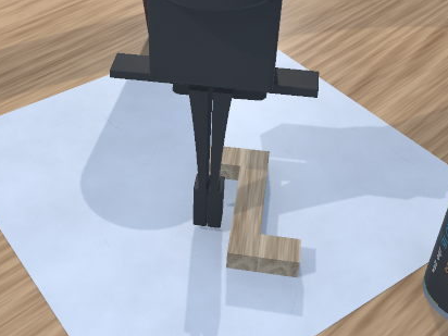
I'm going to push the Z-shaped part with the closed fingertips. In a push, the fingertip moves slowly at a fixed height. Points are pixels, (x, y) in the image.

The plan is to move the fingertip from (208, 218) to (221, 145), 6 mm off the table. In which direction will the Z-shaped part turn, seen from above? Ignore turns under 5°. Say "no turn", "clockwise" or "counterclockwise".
clockwise

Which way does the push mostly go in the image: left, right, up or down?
up
